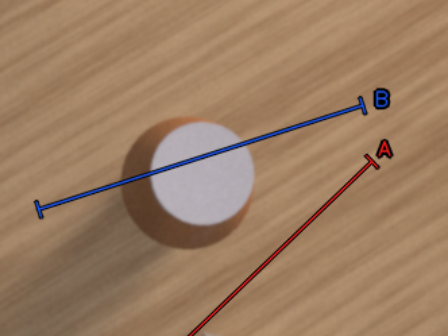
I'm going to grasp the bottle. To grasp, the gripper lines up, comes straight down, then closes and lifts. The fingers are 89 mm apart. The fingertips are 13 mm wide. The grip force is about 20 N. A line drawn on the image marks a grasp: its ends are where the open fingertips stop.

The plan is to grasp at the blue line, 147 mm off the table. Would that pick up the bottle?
No
